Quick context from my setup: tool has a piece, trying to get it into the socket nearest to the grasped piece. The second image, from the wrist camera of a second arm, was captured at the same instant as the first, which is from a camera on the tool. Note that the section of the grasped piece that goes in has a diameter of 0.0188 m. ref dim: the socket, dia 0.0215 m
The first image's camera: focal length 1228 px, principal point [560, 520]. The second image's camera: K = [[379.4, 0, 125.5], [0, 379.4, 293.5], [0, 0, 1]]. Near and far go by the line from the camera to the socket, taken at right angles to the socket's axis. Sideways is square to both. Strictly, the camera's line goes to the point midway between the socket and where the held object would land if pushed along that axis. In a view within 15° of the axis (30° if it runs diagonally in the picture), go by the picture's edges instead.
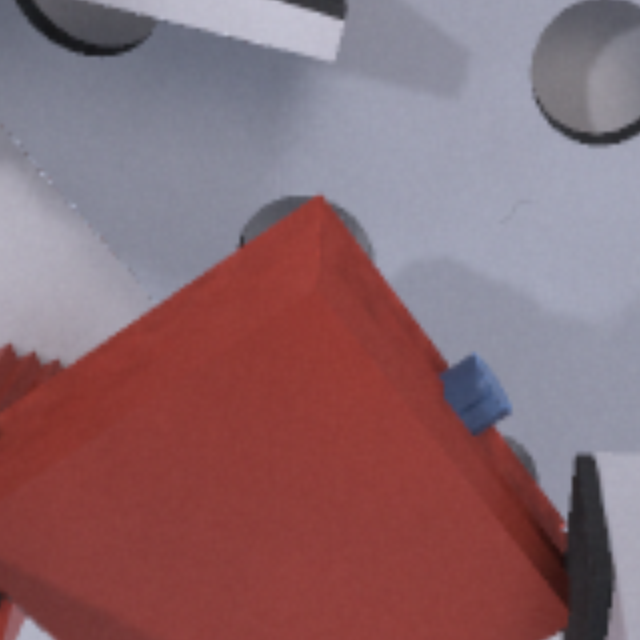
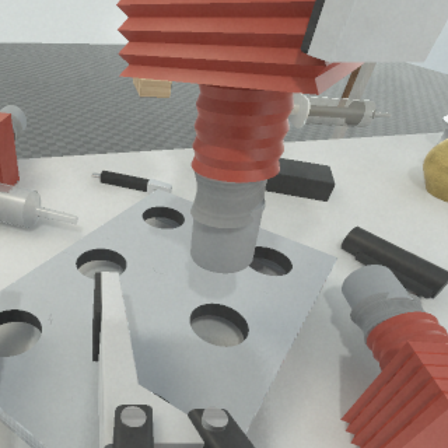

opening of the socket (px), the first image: [307, 261]
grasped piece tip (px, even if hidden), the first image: [297, 305]
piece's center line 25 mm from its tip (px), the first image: [293, 380]
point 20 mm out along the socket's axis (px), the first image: [292, 314]
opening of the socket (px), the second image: [219, 323]
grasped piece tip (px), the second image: [220, 256]
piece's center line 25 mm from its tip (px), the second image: [232, 177]
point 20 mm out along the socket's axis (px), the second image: [232, 281]
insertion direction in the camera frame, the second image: [-0.06, 0.74, 0.67]
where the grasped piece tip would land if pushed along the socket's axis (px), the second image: [201, 322]
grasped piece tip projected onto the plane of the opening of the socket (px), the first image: [319, 226]
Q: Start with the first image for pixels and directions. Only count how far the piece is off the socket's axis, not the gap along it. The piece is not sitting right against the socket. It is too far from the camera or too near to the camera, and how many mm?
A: Too near to the camera, by 6.2 mm.
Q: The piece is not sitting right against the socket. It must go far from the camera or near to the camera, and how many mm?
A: Far from the camera, by 6.2 mm.
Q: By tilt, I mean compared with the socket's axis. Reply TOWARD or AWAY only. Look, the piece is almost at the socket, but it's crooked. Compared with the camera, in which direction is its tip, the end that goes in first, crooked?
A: AWAY
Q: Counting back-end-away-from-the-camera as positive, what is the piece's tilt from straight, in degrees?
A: -5 degrees
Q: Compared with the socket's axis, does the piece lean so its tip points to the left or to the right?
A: left
